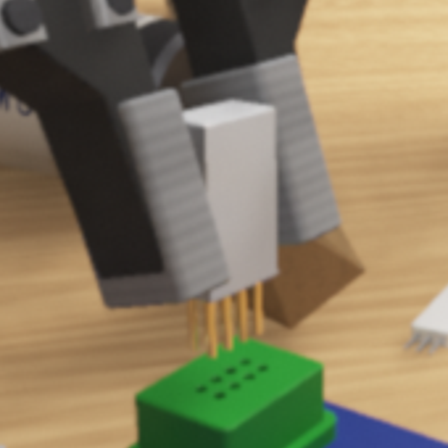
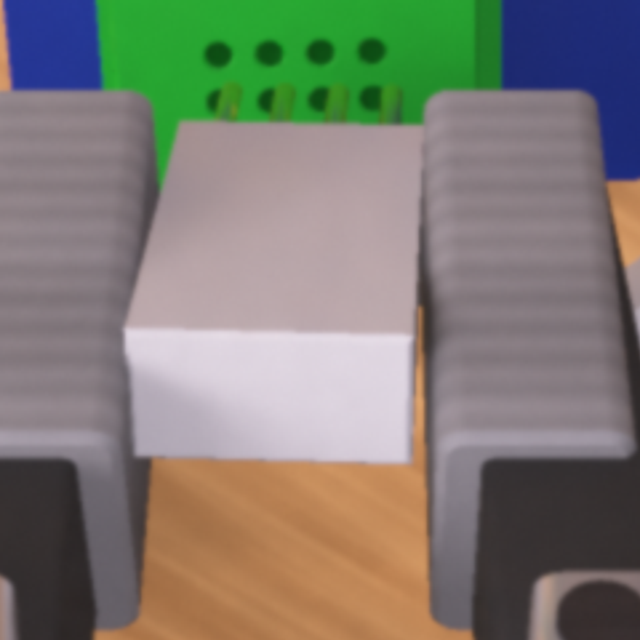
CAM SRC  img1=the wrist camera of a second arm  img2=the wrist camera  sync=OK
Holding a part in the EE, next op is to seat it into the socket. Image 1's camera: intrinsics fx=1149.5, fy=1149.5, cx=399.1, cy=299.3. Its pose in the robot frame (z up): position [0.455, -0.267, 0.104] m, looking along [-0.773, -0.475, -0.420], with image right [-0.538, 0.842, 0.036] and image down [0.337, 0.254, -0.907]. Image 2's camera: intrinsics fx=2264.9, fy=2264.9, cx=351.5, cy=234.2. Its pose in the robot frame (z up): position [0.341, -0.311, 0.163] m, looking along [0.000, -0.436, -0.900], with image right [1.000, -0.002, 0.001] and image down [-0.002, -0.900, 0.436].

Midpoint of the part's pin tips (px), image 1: (226, 341)
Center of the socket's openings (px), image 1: (232, 377)
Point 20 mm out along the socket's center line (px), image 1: (228, 257)
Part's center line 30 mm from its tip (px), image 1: (220, 145)
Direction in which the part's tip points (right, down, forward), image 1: [-0.03, 0.93, 0.36]
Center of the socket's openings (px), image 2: (296, 78)
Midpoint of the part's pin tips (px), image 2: (312, 116)
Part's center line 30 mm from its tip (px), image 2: (276, 353)
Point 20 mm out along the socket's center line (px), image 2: (289, 201)
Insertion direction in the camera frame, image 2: [0.00, -0.44, 0.90]
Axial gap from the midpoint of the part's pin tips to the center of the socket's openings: 7 mm
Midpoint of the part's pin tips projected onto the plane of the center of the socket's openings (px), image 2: (313, 77)
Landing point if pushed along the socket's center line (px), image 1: (227, 380)
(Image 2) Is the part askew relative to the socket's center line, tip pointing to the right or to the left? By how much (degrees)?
Right, 3°
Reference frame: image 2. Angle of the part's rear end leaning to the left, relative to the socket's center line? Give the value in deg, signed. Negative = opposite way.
3
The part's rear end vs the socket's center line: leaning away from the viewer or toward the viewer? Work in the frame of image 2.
Away
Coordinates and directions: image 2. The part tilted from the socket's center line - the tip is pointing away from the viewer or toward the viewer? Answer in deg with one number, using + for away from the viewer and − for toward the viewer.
-3
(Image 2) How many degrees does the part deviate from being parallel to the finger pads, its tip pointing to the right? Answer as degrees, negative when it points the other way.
3
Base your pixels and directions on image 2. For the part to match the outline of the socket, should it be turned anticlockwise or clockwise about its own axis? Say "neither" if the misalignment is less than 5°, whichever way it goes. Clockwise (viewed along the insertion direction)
neither
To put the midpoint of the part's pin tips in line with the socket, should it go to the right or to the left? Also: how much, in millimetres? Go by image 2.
Left, 1 mm
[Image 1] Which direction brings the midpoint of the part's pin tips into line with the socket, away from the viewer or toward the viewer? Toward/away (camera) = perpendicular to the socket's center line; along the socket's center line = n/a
Away
